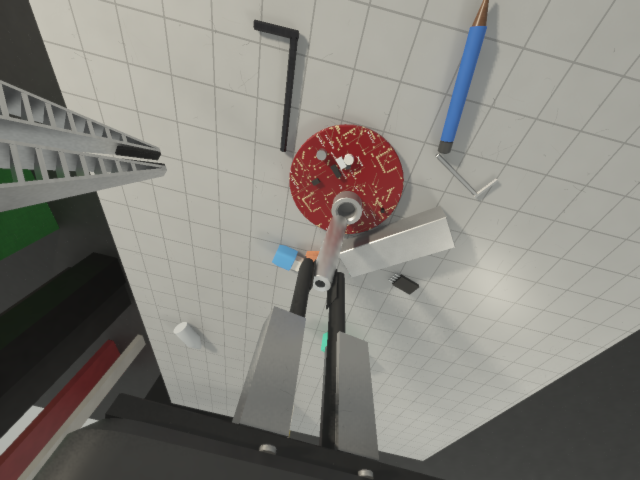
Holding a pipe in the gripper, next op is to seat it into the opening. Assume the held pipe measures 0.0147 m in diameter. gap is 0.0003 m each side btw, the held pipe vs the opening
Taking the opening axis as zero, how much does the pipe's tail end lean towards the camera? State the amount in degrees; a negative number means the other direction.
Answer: -2.8
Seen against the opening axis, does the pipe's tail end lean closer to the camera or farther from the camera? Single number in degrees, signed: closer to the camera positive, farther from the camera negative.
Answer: -2.8
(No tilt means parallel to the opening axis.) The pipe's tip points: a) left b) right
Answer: b
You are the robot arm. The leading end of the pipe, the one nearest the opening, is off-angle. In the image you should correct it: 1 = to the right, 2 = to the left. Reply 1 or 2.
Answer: 2
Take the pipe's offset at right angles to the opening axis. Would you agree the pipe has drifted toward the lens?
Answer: No
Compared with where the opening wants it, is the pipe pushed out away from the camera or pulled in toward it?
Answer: Pushed out
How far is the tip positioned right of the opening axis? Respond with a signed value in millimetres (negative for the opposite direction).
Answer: -5.2
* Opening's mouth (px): (346, 211)
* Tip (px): (338, 222)
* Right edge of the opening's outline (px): (355, 213)
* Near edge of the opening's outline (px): (347, 203)
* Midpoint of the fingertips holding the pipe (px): (322, 270)
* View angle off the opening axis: 28.4 degrees
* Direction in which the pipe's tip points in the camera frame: [0.21, -0.60, 0.77]
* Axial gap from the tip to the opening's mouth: 0.9 mm
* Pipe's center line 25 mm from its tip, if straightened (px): (336, 238)
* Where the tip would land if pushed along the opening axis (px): (339, 222)
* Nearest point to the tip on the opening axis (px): (346, 212)
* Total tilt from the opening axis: 5.6 degrees
